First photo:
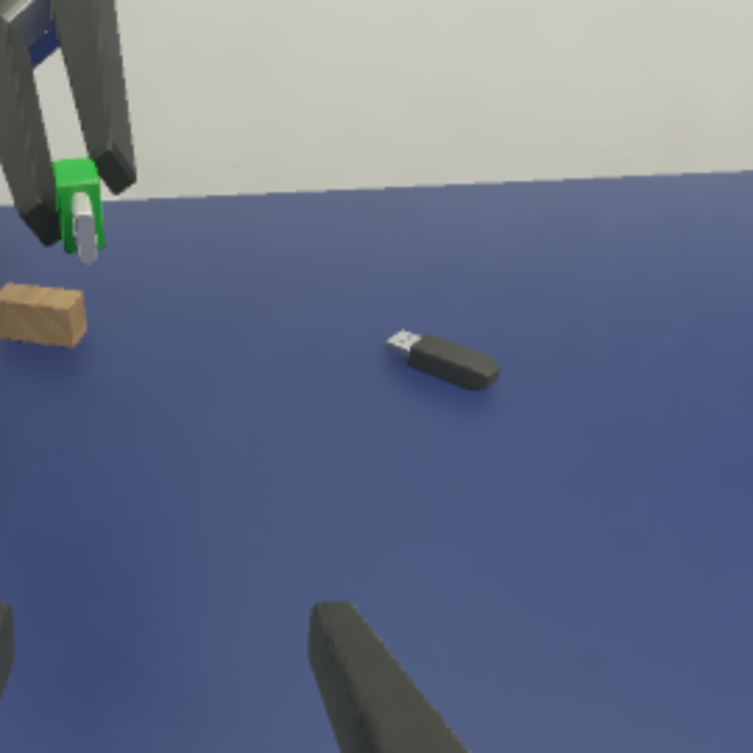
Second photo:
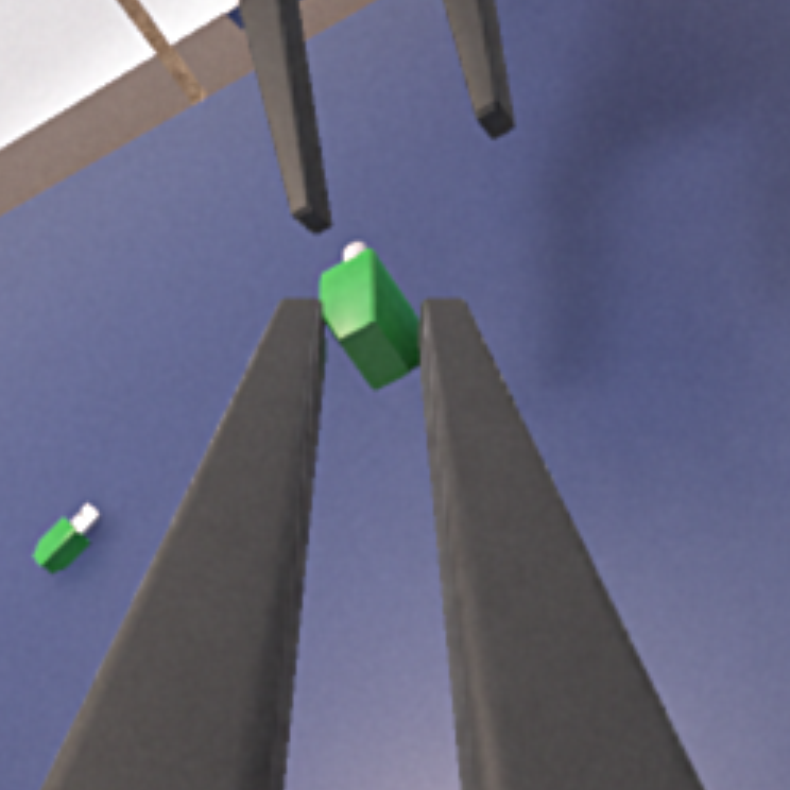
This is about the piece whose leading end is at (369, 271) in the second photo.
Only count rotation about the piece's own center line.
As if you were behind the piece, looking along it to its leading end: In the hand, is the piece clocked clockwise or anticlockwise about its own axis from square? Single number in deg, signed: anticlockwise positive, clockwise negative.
+31
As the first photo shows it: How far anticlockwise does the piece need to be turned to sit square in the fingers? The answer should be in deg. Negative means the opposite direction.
+31
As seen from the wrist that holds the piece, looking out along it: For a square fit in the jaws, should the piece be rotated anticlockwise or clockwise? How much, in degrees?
clockwise, 31°
